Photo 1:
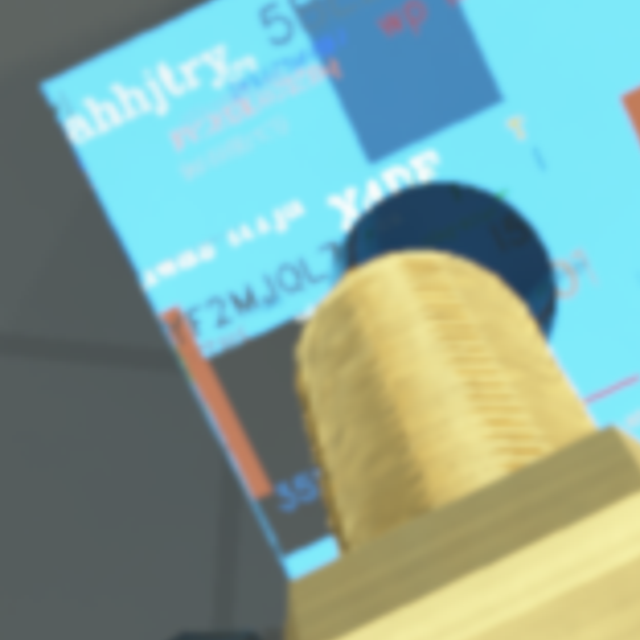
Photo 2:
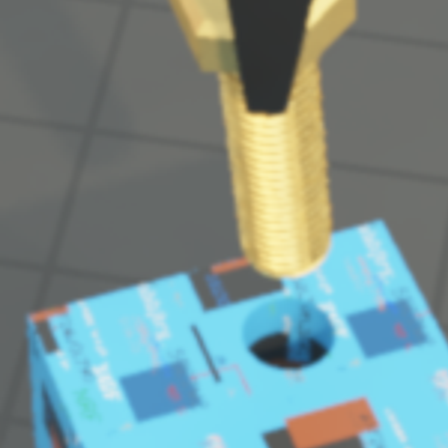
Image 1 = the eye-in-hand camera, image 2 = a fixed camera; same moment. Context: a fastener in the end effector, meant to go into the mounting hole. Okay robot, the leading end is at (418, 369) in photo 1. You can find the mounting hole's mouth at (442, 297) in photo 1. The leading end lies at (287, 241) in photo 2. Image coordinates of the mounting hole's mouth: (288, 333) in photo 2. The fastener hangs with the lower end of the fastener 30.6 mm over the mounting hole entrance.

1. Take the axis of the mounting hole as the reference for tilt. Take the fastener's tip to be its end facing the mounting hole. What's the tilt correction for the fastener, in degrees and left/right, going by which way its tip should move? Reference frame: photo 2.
5° left
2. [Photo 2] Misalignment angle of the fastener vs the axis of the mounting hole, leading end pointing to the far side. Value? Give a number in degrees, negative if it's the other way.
9
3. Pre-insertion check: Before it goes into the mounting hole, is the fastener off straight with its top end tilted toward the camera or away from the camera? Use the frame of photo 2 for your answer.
Its top end is tilted 9° toward the camera.
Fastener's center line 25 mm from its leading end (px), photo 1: (453, 454)
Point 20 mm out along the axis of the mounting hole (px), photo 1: (430, 332)
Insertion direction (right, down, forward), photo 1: [0.01, -0.31, 0.95]
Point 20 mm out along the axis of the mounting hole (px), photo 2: (291, 275)
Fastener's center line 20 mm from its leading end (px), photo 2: (281, 190)
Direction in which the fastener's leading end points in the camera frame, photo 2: [0.10, 0.53, 0.84]
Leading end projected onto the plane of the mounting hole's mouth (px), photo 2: (283, 331)
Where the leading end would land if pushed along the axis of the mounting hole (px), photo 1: (437, 311)
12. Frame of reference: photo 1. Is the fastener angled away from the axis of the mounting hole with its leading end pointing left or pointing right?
Left
